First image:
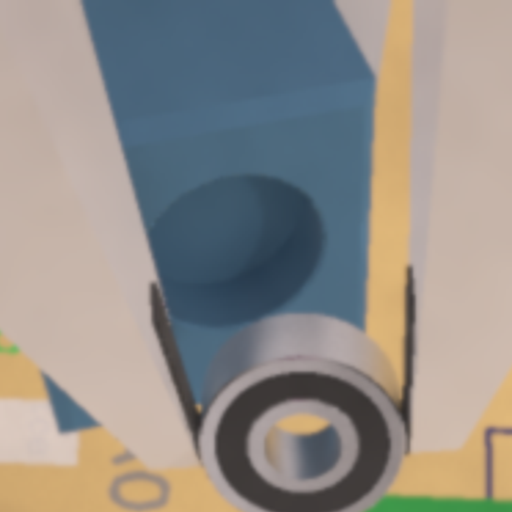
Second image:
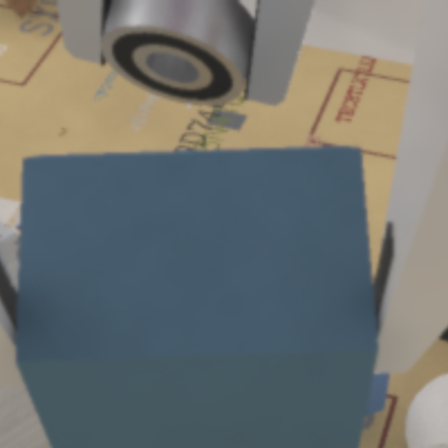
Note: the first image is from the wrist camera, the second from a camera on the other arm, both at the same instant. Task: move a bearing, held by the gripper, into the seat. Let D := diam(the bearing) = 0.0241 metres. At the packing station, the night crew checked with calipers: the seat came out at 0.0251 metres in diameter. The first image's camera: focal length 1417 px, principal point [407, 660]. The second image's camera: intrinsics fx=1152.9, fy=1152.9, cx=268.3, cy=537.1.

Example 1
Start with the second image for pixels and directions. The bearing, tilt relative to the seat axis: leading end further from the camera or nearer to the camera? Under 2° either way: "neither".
further
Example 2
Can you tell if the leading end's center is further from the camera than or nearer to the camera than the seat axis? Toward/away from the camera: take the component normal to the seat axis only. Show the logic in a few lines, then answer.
The second image: leading end at [172, 67], seat at [176, 232]
The first image: leading end at [301, 402], seat at [234, 257]
Let g be the gap along the axis, d the offset away from the second image's camera, and s the offset to the right in the second image
s ≈ -0.1 mm
In the second image it looks 26.1 mm out along the axis: 0.83 g - 0.56 d = 26.1
In the first image it looks 18.5 mm out along the axis: 0.68 g + 0.72 d - 0.15 s = 18.5
Solving: g = 29.8 mm, d = -2.5 mm
=> nearer
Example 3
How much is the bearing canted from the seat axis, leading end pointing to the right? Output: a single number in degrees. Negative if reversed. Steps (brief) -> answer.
Leading end at [172, 67]
10 mm back along its center line: [187, 11]
If it were straight, that would be at [171, 19]
The difference has a component of 15.7 px to the right
At about 6.04 px/mm, that's 15.7 / 6.04 = 2.6 mm
Its back end leans asin(2.6 / 10) = 15° that way, so its leading end points to the left
=> -15
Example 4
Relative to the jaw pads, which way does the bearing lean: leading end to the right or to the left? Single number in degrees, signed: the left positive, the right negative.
0
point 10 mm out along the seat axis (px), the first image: [255, 307]
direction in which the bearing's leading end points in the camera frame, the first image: [-0.07, -0.68, 0.73]
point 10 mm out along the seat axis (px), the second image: [175, 179]
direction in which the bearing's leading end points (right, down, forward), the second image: [-0.24, 0.97, -0.09]
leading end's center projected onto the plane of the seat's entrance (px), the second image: [175, 222]
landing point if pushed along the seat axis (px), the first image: [233, 242]
